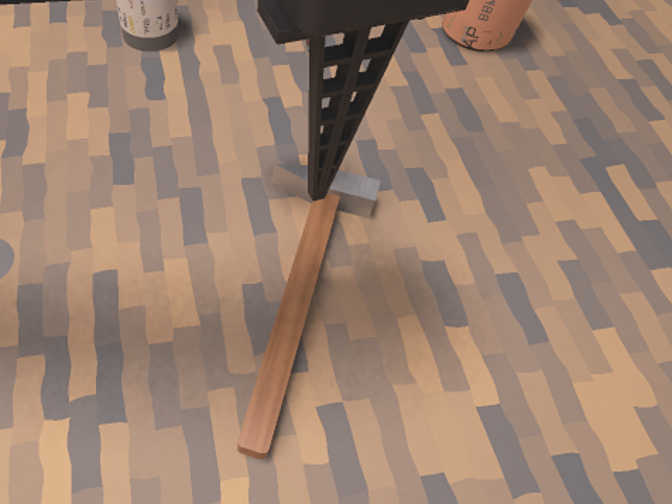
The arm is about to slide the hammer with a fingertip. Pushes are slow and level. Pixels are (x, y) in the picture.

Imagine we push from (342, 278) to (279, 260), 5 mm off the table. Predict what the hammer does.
It slides, and turns clockwise by about 25° (seen from above).
